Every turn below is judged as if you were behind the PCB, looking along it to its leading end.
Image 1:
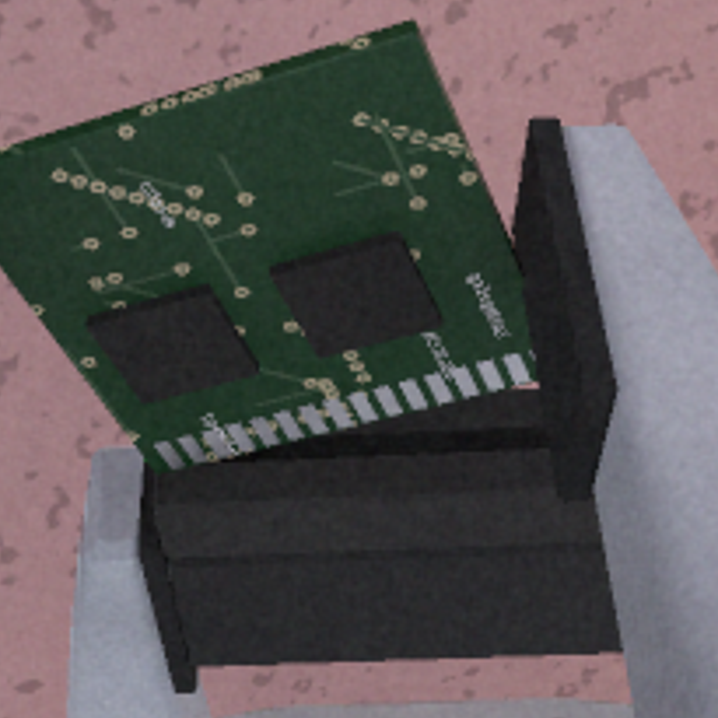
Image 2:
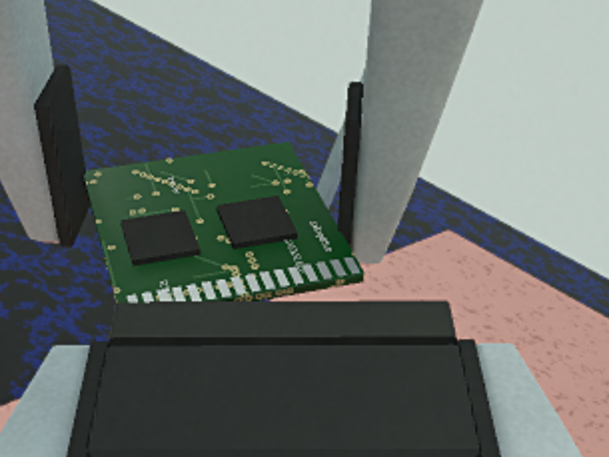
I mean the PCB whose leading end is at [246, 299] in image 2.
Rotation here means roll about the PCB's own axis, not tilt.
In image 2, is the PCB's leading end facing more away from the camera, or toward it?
Toward
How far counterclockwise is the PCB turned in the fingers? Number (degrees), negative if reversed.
0.0
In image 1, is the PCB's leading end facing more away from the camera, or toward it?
Away
